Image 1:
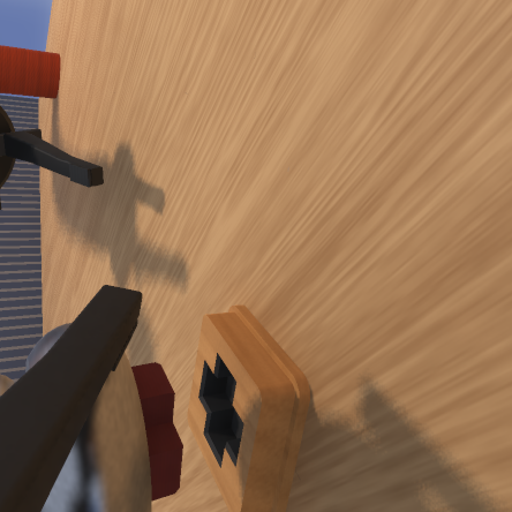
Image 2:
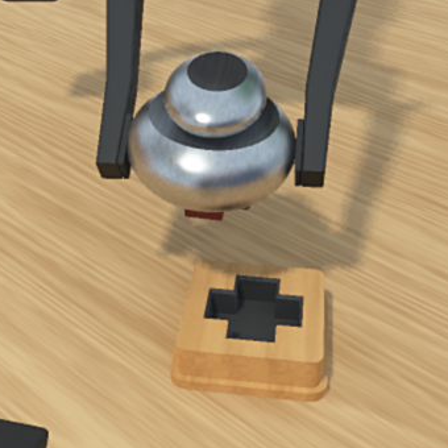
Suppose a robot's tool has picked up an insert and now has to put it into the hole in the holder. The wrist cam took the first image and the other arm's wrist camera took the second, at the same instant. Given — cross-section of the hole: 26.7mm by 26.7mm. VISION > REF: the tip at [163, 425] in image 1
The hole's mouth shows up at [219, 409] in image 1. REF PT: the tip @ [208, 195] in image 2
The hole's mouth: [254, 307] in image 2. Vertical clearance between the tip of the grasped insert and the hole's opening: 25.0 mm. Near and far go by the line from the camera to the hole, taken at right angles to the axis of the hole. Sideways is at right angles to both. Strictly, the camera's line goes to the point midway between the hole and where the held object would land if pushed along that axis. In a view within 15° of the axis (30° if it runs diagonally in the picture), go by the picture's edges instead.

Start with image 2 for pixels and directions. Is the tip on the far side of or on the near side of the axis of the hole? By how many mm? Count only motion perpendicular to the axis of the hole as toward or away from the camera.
Far side, 21.2 mm
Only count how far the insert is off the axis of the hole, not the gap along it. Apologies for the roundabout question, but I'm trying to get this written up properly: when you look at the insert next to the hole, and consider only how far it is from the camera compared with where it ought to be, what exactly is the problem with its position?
It's too far from the camera
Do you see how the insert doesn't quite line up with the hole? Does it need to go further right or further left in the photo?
It needs to go further right.
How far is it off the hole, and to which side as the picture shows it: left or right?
14.6 mm to the left
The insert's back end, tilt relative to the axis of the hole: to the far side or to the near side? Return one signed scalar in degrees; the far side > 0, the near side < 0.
-0.3
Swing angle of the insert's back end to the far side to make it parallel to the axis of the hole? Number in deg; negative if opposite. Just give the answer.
0.3
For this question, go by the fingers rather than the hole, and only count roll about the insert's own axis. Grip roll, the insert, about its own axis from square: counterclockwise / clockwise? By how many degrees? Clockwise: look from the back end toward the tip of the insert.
Counterclockwise, 1.2°
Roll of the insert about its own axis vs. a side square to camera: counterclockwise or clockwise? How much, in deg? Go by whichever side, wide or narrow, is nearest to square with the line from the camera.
Clockwise, 4.1°
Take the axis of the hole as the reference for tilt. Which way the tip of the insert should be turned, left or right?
It should be turned to the right.
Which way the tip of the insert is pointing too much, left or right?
It points too much to the left.
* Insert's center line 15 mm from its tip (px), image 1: [96, 442]
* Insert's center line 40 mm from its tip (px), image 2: [217, 73]
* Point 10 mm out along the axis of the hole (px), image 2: [255, 280]
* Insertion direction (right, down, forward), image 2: [-0.01, 0.83, 0.56]
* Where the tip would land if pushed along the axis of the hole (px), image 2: [207, 261]
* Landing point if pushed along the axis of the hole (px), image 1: [259, 406]
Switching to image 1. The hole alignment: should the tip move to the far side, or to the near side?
Far side
